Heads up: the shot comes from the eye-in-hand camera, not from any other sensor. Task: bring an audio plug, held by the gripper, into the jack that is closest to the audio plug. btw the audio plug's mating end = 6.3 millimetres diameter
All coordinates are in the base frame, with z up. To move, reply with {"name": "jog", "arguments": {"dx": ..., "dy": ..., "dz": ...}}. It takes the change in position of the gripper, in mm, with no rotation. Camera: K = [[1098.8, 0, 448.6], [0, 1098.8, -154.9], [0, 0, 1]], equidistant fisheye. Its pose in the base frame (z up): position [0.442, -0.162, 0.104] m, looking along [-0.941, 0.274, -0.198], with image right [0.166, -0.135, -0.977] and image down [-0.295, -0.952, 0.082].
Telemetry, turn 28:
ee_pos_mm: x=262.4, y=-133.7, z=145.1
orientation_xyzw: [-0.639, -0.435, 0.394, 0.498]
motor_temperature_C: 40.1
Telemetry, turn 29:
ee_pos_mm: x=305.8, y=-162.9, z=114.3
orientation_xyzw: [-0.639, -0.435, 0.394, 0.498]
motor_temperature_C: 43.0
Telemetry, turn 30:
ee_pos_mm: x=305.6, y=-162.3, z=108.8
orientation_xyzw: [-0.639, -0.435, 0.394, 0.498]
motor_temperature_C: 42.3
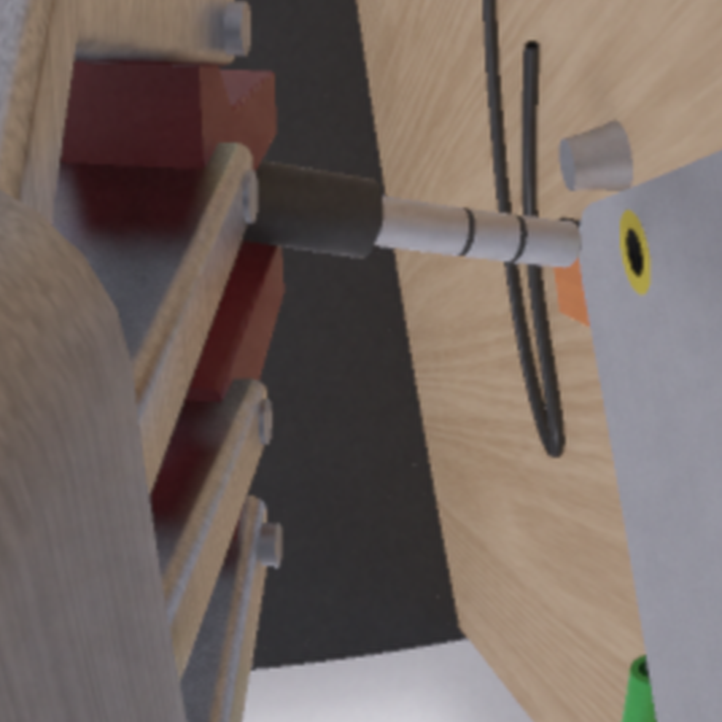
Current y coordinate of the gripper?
-162.3 mm
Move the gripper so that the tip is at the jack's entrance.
{"name": "jog", "arguments": {"dx": 1.4, "dy": -2.4, "dz": -8.0}}
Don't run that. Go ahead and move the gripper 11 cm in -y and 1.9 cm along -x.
{"name": "jog", "arguments": {"dx": -19.0, "dy": -110.0, "dz": 0.0}}
